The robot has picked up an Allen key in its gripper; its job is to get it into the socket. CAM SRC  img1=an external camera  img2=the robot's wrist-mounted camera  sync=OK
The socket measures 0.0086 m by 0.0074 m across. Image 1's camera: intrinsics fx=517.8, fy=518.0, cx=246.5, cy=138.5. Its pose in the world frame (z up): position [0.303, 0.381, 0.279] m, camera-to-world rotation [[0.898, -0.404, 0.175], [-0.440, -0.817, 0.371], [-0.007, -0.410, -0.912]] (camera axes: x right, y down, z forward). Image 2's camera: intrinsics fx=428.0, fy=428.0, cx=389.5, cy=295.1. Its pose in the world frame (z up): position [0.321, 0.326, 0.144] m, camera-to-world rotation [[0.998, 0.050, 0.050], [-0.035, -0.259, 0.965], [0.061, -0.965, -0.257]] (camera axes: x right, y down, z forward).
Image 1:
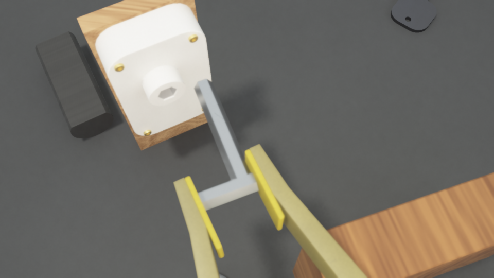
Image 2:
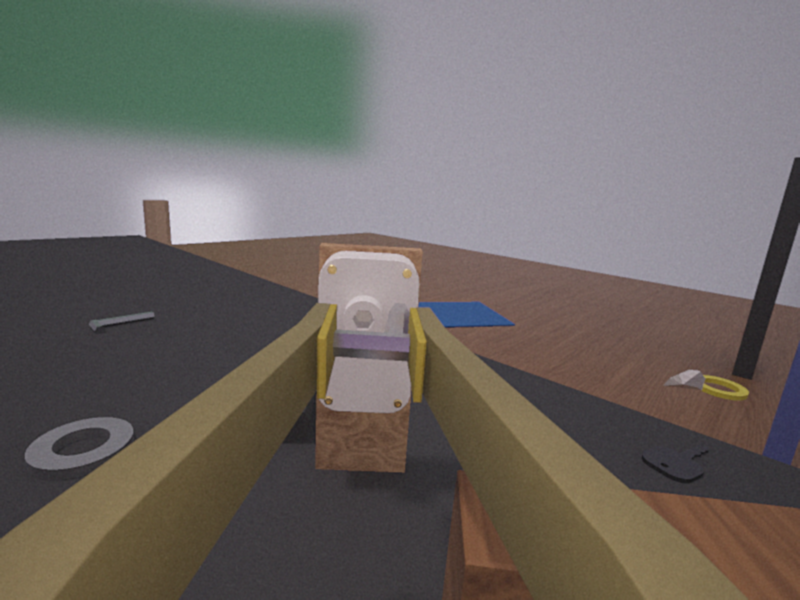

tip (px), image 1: (202, 84)
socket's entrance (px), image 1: (167, 93)
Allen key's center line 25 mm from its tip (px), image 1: (223, 133)
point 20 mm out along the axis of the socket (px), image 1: (186, 132)
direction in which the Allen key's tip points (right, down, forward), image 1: [-0.36, -0.81, 0.46]
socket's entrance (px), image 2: (363, 320)
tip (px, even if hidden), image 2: (399, 311)
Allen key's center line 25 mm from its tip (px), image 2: (397, 326)
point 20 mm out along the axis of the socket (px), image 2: (361, 337)
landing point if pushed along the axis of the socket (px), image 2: (398, 307)
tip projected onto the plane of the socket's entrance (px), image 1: (197, 73)

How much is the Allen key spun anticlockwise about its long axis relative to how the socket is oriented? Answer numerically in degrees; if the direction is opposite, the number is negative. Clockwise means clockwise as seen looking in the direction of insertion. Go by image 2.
1

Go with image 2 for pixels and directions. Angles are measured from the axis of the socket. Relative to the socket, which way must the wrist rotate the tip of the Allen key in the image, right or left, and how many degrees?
Left, 4 degrees

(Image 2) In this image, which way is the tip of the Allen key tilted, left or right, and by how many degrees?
Right, 4 degrees

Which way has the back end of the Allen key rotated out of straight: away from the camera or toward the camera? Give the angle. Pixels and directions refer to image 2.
Toward the camera, 5°

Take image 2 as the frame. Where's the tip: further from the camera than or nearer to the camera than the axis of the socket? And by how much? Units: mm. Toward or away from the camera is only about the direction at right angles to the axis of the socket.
5.2 mm nearer

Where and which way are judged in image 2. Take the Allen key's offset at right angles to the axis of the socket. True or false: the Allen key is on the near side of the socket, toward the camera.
True
